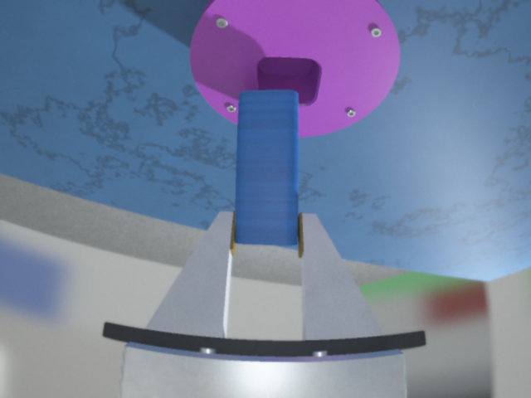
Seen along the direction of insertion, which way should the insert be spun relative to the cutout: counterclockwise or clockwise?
It should be spun clockwise.
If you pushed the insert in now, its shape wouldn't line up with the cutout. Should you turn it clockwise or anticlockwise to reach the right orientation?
Turn it clockwise.
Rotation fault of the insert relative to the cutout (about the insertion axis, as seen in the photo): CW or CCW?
CCW
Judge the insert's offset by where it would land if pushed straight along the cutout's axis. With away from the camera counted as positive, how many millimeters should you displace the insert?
-4.5 mm
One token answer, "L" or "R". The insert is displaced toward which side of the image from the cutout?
L
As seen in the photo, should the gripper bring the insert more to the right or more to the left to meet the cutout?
It should bring it more to the right.
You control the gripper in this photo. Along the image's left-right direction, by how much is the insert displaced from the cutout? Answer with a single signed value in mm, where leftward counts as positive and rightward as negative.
+7.7 mm
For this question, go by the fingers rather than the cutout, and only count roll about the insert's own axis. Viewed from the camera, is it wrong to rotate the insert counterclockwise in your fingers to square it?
Yes
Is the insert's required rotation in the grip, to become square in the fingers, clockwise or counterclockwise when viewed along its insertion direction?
Clockwise
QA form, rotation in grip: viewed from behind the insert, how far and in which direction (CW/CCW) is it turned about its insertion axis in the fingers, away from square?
6° CCW
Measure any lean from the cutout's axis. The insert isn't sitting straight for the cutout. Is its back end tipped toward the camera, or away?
Away
